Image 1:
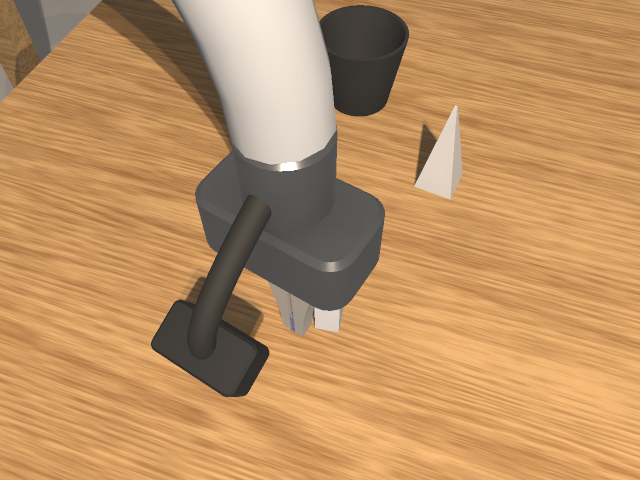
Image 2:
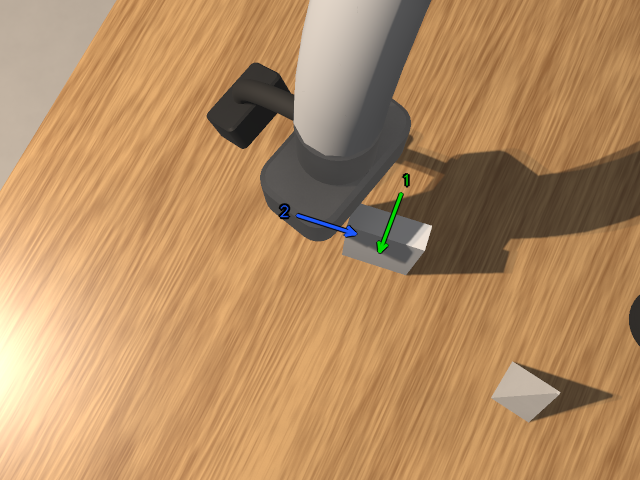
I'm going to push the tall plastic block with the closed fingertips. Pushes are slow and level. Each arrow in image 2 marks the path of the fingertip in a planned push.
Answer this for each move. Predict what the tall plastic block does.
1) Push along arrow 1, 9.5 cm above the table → It starts to tip over.
